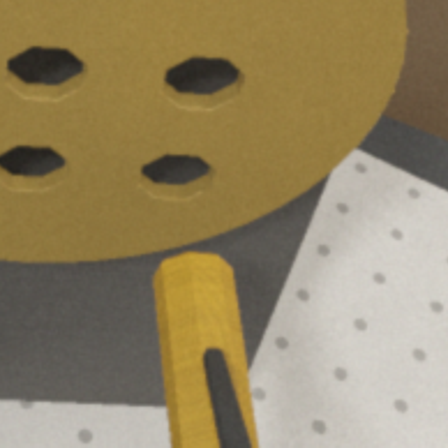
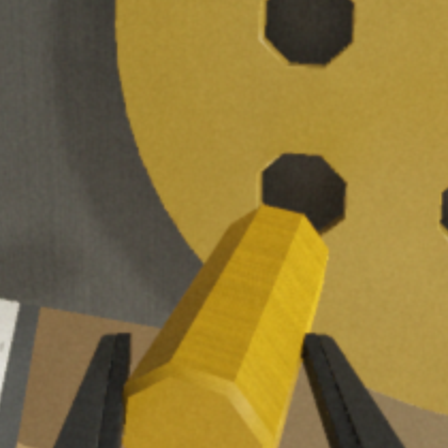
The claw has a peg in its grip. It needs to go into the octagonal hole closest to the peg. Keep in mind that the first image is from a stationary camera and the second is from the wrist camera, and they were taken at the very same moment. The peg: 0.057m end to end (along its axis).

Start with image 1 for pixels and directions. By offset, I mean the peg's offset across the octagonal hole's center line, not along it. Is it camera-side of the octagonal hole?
No.
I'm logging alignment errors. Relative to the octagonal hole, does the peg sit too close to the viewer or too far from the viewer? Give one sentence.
It sits too far from the viewer.
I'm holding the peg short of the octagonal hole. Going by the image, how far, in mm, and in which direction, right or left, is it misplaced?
1.9 mm, right
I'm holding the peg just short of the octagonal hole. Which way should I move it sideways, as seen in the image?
Left.
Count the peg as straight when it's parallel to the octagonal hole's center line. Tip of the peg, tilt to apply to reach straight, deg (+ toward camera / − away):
-2°
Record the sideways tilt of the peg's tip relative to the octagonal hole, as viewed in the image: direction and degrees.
Left, 2°
